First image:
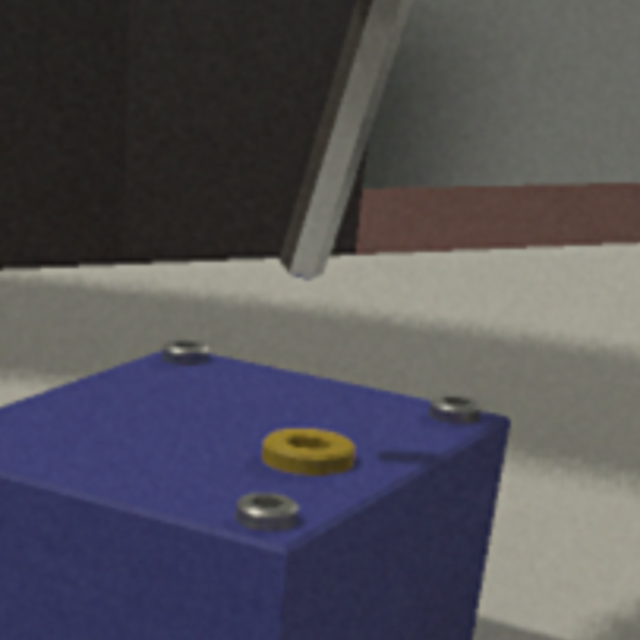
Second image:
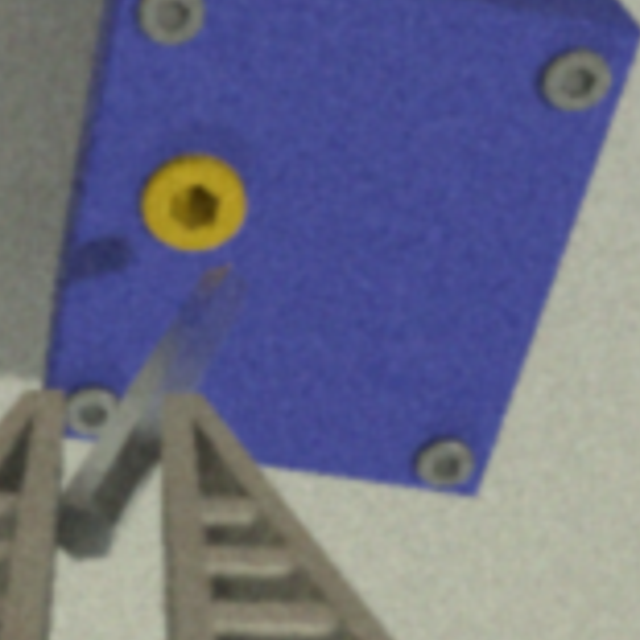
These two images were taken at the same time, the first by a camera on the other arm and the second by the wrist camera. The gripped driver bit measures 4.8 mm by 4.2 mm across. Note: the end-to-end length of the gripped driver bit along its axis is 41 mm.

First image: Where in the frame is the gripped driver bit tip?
[300, 269]

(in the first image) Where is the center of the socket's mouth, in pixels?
[309, 441]

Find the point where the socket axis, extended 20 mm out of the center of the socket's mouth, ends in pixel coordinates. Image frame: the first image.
[327, 246]

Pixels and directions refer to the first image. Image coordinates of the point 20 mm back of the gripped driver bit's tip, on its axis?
[365, 63]

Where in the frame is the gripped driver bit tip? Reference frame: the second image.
[225, 287]

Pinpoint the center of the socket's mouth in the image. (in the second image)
[194, 208]

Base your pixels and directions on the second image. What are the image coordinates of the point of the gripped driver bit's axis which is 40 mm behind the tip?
[84, 525]

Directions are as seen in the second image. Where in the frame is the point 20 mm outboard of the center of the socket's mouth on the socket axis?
[200, 316]

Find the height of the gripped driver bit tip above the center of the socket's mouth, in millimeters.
17.7 mm

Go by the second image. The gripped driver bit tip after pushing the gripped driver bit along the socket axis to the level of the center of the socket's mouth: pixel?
[217, 194]

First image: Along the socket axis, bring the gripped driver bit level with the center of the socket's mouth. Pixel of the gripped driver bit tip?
[285, 441]

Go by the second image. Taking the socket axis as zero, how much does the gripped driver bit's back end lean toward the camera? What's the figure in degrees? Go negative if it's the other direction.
9.3

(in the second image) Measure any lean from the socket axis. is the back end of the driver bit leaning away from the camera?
no

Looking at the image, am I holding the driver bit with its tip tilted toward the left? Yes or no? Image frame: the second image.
No

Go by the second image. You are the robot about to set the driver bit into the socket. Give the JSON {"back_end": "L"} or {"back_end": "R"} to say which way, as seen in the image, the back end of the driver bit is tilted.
{"back_end": "L"}

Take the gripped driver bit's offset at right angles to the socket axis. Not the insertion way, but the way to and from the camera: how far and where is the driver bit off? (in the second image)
1.4 mm too close to the camera

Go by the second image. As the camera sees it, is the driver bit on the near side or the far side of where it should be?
the near side

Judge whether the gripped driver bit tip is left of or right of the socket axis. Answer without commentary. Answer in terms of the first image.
left

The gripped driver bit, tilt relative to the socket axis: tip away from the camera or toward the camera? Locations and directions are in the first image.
away
